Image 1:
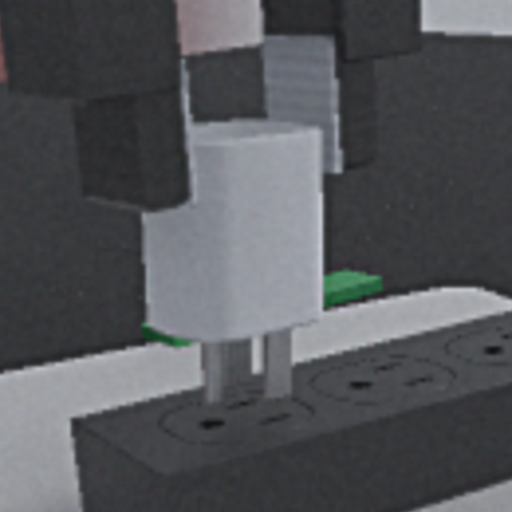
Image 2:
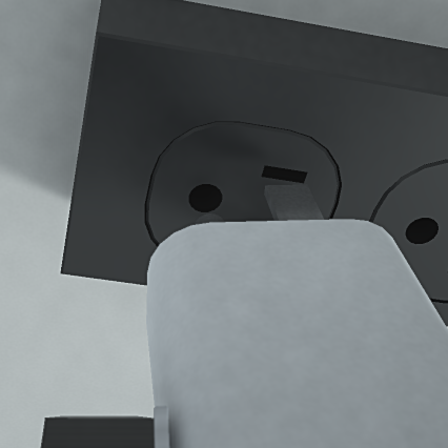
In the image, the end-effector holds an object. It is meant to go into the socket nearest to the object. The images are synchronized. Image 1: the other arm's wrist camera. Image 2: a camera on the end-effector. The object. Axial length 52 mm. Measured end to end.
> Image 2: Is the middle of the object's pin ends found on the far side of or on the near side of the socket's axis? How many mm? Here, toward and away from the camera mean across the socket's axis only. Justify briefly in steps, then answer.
Image 2: tip at (246, 223), socket at (241, 203)
Image 1: tip at (238, 396), socket at (236, 417)
Let g be the gap along the axis, d the offset away from image 2's camera, and s the offset to the right in image 2
s ≈ 0.1 mm
In image 2 it looks 3.1 mm out along the axis: 0.56 g + 0.83 d = 3.1
In image 1 it looks 4.1 mm out along the axis: 0.94 g - 0.2 d + 0.26 s = 4.1
Solving: g = 4.5 mm, d = 0.7 mm
So: 0.7 mm to the far side
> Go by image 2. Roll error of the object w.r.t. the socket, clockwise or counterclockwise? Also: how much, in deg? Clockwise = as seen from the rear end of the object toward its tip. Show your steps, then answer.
Across its tip, its midline runs from (193, 224) to (299, 222)
Matched to the socket, that would run from (194, 217) to (297, 229)
So it's rolled about 9° counterclockwise
So: 9° counterclockwise
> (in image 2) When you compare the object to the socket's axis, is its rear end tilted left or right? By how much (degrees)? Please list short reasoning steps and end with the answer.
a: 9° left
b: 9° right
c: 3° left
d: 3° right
Tip at (246, 223)
30 mm back along its center line: (295, 372)
If it were straight, that would be at (279, 369)
The difference has a component of 14.3 px right
At about 8.65 px/mm, that's 14.3 / 8.65 = 1.7 mm
Its rear end leans asin(1.7 / 30) = 3° that way, so its tip points left
So: d
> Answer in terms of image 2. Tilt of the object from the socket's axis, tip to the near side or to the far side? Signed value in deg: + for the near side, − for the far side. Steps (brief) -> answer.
Tip at (246, 223)
30 mm back along its center line: (295, 372)
If it were straight, that would be at (279, 369)
The difference has a component of 6.1 px to the far side
At about 6.03 px/mm, that's 6.1 / 6.03 = 1.0 mm
Its rear end leans asin(1.0 / 30) = 2° that way, so its tip points to the near side
So: 2
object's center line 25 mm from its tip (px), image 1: (234, 274)
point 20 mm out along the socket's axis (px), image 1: (227, 321)
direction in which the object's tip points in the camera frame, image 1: [0.00, 0.93, 0.37]
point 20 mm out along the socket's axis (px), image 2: (260, 285)
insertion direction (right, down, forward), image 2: [-0.01, -0.53, 0.85]
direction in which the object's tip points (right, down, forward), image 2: [-0.08, -0.55, 0.83]
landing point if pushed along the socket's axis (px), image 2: (243, 207)
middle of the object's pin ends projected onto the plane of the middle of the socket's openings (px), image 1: (240, 417)
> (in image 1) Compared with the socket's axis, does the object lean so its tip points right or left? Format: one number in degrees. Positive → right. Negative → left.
-3
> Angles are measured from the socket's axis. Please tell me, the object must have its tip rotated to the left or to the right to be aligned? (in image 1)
To the right.
